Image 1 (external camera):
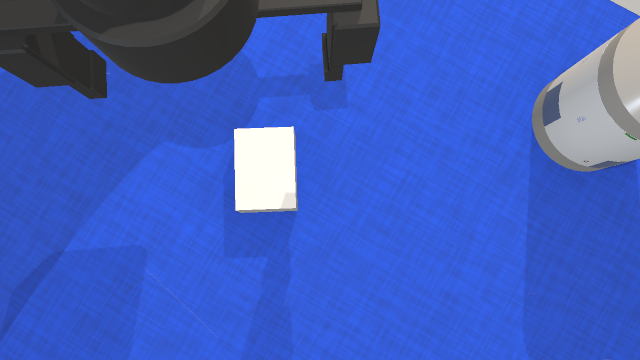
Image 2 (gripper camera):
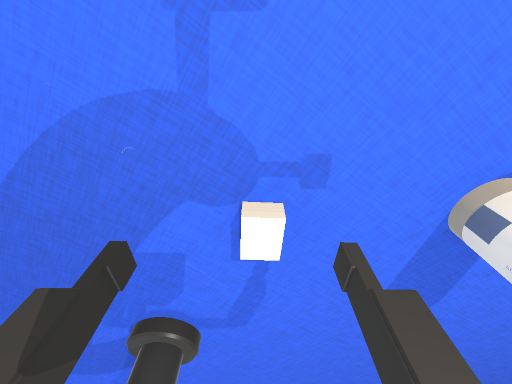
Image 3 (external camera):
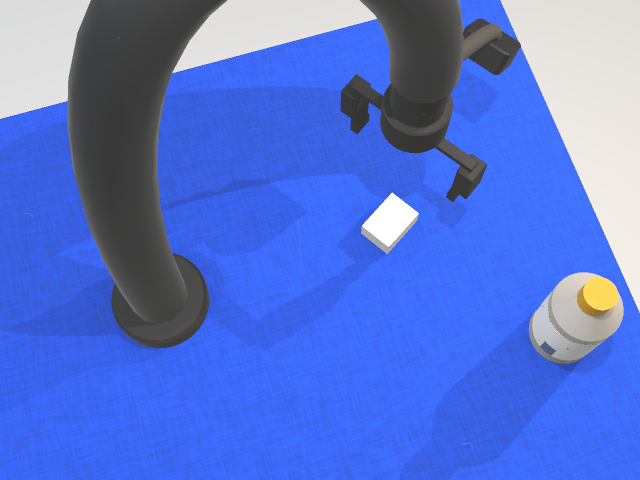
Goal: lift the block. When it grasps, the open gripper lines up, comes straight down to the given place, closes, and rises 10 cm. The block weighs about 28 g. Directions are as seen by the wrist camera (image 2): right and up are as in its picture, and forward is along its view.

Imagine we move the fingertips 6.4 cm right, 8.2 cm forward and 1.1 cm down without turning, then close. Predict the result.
A finger hits the block on the way in.

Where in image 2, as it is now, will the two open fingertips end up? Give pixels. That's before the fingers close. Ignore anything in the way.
(258, 239) and (374, 239)

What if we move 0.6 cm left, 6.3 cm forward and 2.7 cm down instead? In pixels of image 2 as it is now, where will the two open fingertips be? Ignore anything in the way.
(171, 264) and (299, 264)

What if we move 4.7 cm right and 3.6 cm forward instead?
(234, 237) and (385, 238)

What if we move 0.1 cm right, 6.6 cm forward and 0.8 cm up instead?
(180, 219) and (307, 220)

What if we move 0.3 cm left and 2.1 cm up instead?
(125, 211) and (329, 212)

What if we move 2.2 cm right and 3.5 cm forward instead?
(196, 238) and (348, 238)

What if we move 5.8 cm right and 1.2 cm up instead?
(248, 228) and (451, 229)

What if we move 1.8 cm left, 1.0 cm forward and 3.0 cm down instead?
(110, 302) and (296, 303)
